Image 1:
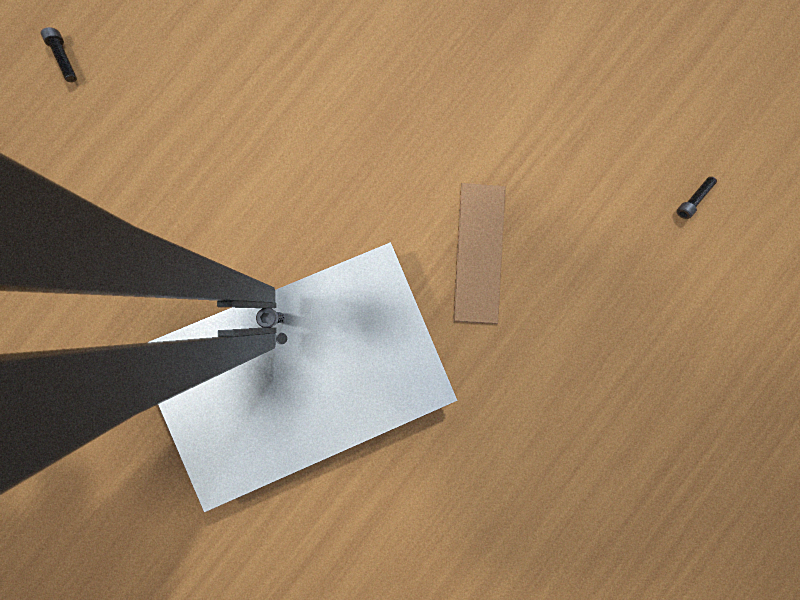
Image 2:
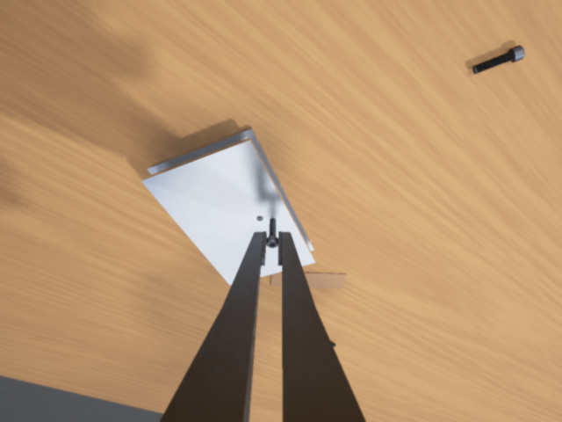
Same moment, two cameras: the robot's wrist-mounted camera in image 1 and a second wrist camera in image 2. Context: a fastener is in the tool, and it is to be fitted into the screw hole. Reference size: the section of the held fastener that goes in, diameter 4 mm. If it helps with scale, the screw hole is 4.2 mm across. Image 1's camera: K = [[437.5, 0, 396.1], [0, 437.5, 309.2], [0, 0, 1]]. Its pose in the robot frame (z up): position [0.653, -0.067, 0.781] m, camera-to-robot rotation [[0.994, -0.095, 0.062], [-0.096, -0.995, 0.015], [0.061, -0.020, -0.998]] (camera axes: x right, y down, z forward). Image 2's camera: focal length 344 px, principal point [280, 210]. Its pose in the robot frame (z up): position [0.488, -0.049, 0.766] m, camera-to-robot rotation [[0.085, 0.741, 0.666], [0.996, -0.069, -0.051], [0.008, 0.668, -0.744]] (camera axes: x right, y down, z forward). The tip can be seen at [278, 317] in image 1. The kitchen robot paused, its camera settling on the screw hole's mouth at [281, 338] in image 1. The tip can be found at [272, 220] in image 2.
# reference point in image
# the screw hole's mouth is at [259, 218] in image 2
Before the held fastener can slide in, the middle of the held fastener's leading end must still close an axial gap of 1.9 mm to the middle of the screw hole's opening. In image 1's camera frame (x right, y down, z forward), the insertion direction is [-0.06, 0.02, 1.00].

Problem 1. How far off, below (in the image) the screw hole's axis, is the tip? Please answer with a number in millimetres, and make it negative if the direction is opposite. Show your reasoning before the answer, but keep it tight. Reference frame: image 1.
Tip at [278, 317], screw hole at [281, 338]
Gap along the axis ≈ 1.9 mm
Pushed straight in, it lands at [280, 317]
Its miss has a component of 21.0 px up in the image
Scale that way ≈ 2.82 px/mm
Offset = 21.0 / 2.82 = 7.4 mm
=> -7.4

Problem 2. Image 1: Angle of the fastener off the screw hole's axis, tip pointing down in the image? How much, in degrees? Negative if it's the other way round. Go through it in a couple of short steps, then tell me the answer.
Tip at [278, 317]
10 mm back along its center line: [272, 317]
If it were straight, that would be at [272, 317]
The difference has a component of 0.3 px down in the image
At about 3.05 px/mm, that's 0.3 / 3.05 = 0.1 mm
Its tail end leans asin(0.1 / 10) = 1° that way, so its tip points up in the image
=> -1

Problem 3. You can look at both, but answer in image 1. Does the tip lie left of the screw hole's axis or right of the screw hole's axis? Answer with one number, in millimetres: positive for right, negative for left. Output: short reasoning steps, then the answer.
Tip at [278, 317], screw hole at [281, 338]
Gap along the axis ≈ 1.9 mm
Pushed straight in, it lands at [280, 317]
Its miss has a component of 1.5 px left
Scale that way ≈ 2.85 px/mm
Offset = 1.5 / 2.85 = 0.5 mm
=> -0.5
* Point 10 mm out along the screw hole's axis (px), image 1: [275, 339]
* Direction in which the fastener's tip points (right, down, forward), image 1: [-0.05, 0.01, 1.00]
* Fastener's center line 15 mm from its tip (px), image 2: [272, 239]
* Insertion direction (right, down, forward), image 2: [-0.01, -0.67, 0.74]
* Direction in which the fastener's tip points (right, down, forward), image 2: [0.00, -0.66, 0.75]
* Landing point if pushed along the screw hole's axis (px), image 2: [272, 217]

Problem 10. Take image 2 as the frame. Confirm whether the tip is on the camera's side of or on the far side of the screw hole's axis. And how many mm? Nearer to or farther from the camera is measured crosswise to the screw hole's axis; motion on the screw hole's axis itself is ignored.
Camera's side, 0.8 mm

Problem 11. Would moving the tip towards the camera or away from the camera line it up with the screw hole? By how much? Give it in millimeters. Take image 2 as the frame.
Away, 0.8 mm
